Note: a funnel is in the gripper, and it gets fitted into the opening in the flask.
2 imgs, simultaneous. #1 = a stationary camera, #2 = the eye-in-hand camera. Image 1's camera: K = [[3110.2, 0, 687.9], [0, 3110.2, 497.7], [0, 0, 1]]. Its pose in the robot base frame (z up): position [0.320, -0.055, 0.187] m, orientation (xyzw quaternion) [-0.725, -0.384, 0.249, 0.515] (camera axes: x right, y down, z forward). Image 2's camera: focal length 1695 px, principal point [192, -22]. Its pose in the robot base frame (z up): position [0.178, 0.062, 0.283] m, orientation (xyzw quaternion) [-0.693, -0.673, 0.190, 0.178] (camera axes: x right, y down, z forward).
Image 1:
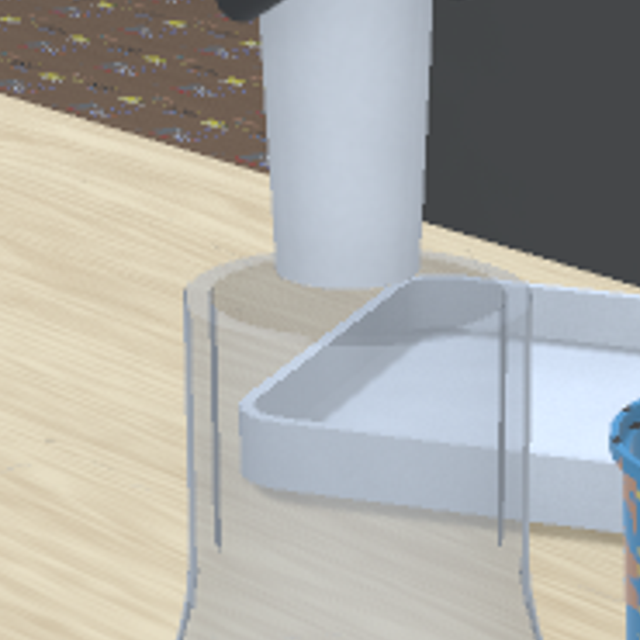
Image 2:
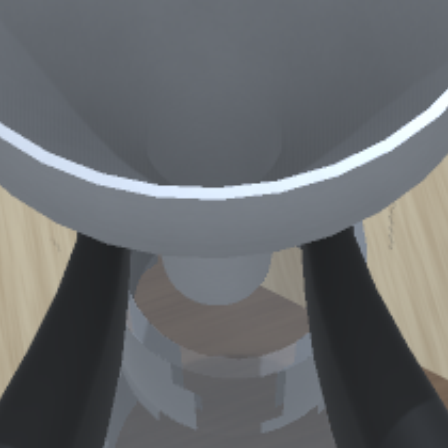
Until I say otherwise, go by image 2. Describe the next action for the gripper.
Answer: It's lined up and straight, so push it straight in.
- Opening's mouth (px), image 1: [358, 293]
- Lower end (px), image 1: [347, 269]
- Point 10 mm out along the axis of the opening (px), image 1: [358, 170]
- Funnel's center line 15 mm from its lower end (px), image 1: [346, 80]
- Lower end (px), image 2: [217, 253]
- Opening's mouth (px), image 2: [234, 248]
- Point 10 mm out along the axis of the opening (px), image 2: [233, 212]
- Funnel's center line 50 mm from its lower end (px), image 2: [210, 13]
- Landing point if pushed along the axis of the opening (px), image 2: [217, 262]
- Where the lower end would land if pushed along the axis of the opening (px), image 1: [348, 301]

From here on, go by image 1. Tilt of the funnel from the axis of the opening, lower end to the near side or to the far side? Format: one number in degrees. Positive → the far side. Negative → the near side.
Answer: 0
